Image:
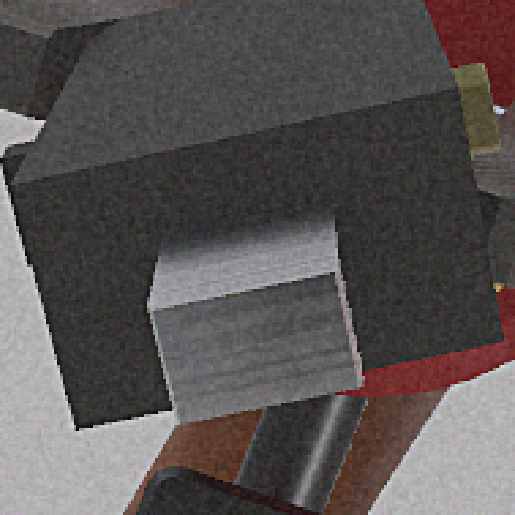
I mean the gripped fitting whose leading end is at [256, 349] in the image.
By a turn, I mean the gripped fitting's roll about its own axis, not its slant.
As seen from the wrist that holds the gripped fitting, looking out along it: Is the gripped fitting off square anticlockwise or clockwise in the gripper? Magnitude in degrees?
29° clockwise
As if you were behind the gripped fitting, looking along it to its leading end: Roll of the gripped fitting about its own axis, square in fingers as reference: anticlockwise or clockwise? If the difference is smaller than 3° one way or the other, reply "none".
Clockwise
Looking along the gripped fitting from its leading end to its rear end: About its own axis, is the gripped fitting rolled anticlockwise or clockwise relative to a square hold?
Anticlockwise
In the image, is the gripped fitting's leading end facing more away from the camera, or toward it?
Toward
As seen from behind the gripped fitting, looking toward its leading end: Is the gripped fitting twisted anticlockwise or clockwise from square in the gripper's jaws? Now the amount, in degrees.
29° clockwise
